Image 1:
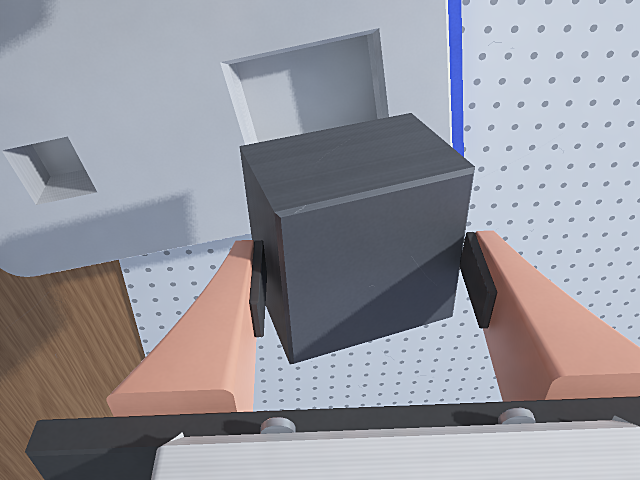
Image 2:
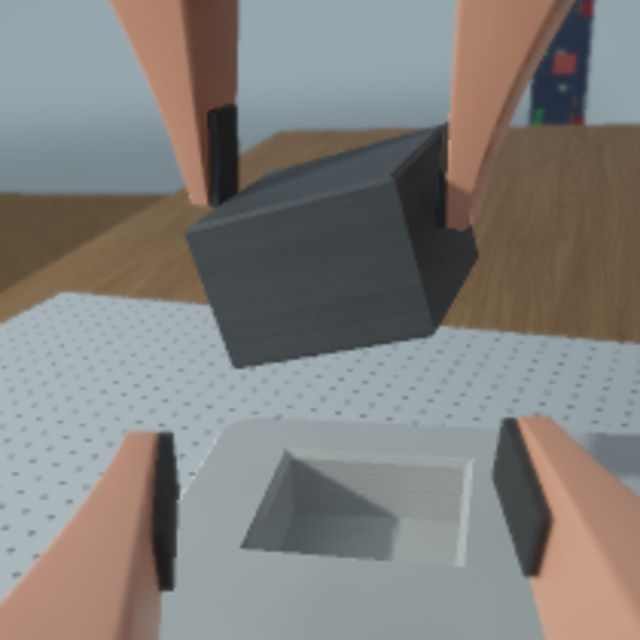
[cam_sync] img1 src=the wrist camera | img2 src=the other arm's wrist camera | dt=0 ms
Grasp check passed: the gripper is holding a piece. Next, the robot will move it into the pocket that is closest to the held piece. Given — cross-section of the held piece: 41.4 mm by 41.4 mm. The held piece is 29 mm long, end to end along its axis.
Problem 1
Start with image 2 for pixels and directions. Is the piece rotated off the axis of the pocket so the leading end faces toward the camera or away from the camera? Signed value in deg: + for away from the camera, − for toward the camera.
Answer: -2

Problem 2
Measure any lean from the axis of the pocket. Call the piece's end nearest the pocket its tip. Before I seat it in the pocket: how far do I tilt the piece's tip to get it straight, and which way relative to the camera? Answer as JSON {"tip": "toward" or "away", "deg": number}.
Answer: {"tip": "away", "deg": 2}

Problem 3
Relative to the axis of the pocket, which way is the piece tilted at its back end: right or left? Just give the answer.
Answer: Left

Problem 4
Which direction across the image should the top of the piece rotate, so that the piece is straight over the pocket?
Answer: Right

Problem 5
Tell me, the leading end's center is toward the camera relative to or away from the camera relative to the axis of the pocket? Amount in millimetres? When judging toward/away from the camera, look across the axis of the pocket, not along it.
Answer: Away, 1 mm

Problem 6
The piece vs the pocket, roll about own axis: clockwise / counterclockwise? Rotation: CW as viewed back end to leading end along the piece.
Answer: Clockwise

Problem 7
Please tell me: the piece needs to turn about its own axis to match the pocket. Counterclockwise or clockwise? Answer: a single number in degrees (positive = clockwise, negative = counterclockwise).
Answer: -9
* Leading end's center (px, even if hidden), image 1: (329, 203)
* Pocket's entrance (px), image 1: (313, 117)
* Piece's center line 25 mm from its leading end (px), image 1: (370, 262)
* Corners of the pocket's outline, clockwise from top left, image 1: (228, 67), (373, 35), (388, 161), (263, 186)
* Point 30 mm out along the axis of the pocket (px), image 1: (323, 170)
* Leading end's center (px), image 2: (361, 314)
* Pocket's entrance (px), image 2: (364, 500)
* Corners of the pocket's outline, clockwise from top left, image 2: (291, 451), (465, 461), (455, 561), (249, 544)
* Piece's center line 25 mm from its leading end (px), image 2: (325, 195)
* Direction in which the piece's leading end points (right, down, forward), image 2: [0.32, 0.87, 0.37]
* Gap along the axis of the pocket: 43 mm
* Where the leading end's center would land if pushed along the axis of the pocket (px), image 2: (364, 497)
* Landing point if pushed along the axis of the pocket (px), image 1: (315, 121)

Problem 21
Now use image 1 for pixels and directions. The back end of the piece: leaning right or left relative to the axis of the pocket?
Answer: Right
